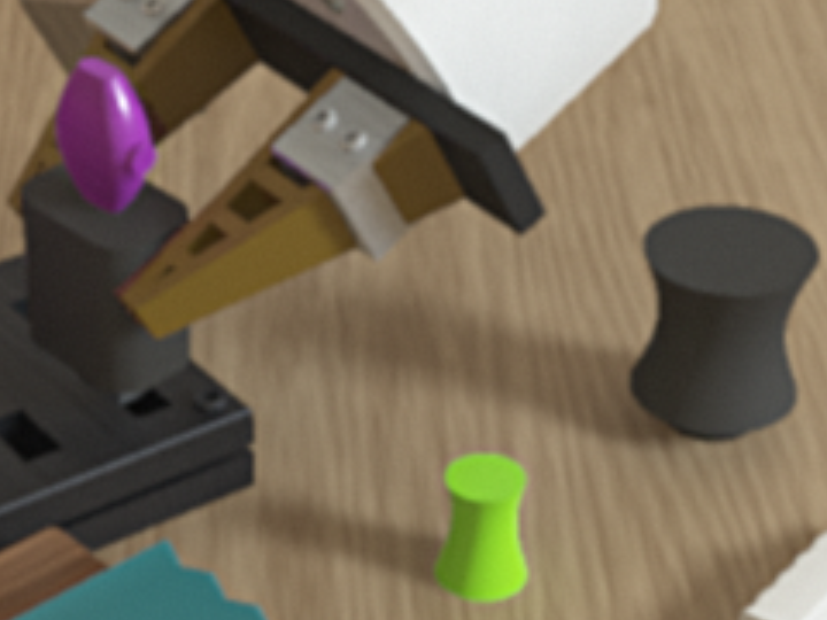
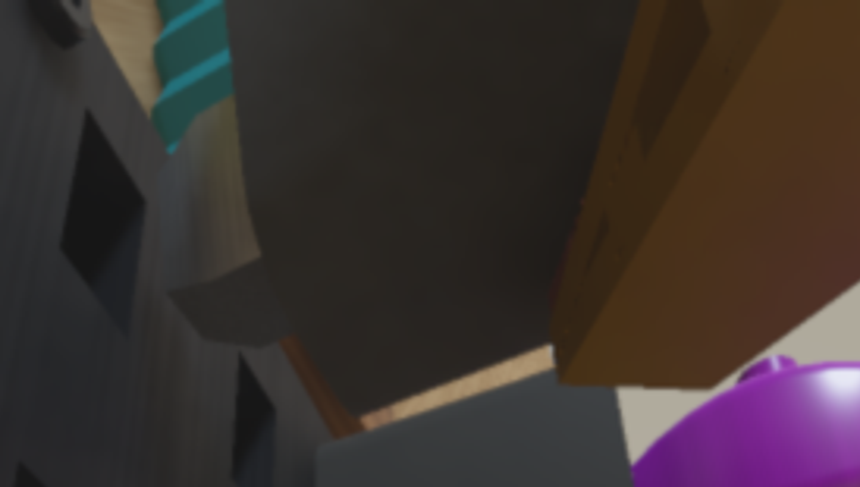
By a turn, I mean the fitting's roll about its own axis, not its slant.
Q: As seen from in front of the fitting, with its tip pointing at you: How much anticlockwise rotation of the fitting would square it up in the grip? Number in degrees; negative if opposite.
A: +10
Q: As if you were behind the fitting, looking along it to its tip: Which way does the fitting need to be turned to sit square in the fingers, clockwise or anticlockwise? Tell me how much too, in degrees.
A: clockwise, 10 deg
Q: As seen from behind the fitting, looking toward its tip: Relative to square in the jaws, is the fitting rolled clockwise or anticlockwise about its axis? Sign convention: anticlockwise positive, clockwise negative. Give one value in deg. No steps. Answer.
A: +10
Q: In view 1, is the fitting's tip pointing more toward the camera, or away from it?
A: away
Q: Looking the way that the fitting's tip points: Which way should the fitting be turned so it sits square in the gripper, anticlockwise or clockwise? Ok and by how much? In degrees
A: clockwise, 10 deg
